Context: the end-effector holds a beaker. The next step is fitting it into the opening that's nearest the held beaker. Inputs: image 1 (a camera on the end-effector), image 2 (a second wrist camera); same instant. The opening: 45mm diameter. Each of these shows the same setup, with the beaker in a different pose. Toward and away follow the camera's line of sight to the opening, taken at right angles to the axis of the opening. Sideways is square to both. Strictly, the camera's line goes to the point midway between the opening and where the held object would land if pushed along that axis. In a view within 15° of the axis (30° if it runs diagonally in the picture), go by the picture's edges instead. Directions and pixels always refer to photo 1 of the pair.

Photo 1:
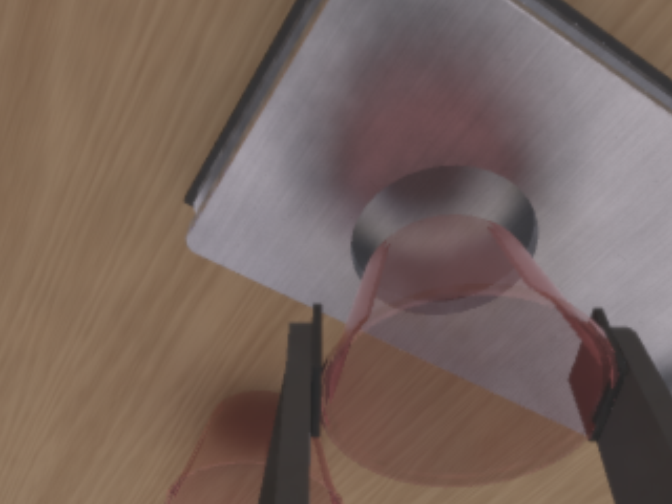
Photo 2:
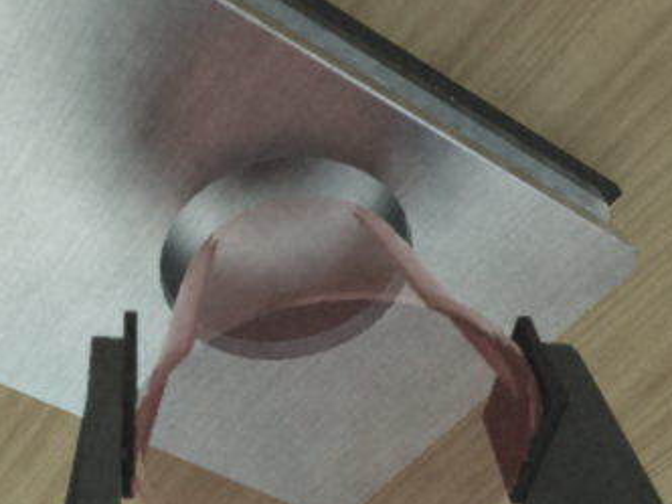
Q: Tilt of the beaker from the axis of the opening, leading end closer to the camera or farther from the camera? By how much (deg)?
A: 0°

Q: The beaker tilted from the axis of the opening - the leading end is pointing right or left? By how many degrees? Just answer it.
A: 0°

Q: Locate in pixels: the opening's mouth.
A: x=443, y=246

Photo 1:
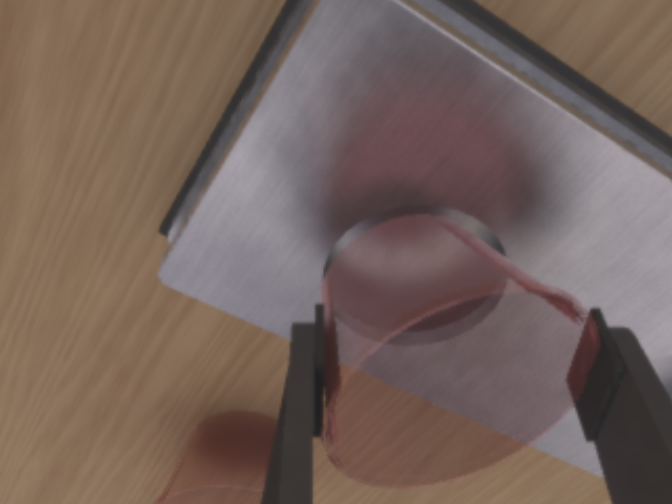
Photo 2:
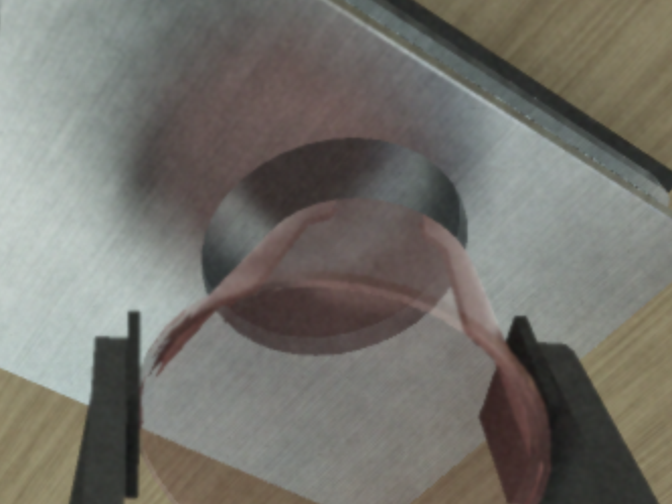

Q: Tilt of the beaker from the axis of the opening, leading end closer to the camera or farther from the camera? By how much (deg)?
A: Closer, 3°

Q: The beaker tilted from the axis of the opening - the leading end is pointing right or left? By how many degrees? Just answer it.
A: Left, 17°

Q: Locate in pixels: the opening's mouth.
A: x=414, y=281

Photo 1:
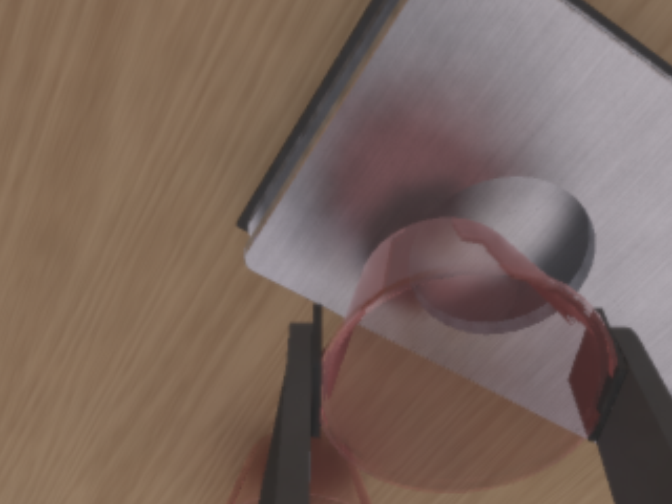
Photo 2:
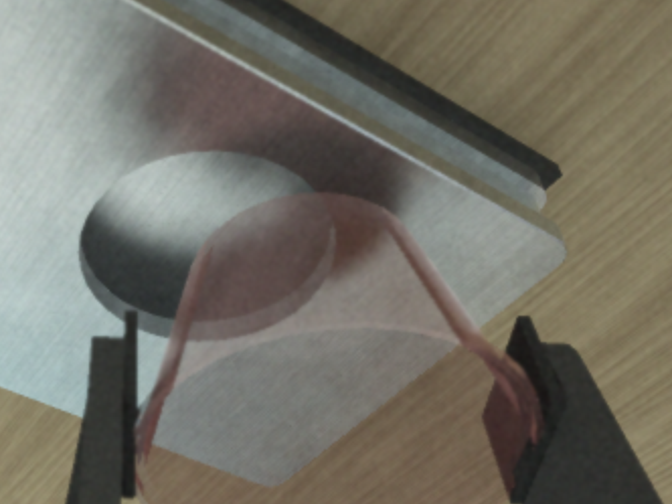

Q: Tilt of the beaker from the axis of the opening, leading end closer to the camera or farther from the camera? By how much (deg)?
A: 0°

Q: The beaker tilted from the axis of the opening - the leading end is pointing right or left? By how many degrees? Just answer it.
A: 0°

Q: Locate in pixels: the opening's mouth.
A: x=500, y=261

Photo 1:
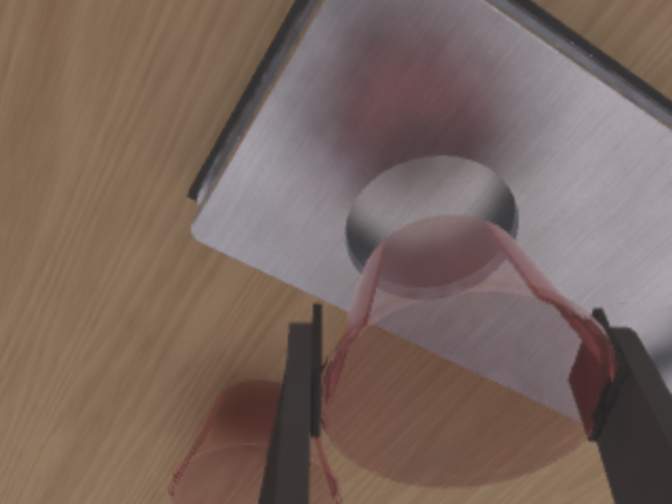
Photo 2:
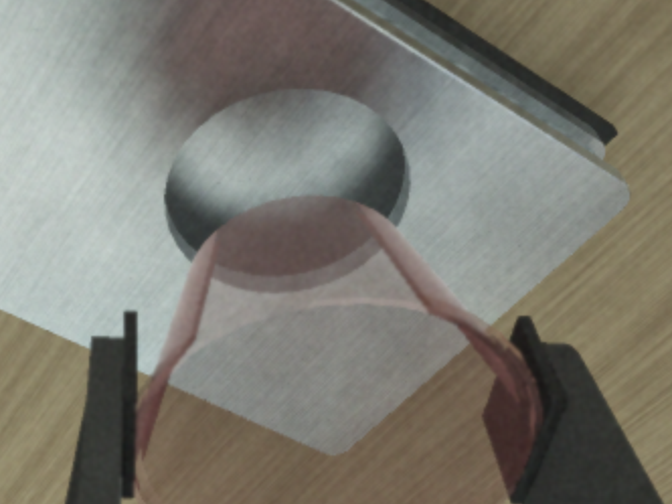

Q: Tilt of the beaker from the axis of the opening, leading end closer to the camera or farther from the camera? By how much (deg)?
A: 0°

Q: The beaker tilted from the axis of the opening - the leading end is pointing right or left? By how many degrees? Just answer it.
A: 0°

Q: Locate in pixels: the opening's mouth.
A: x=431, y=233
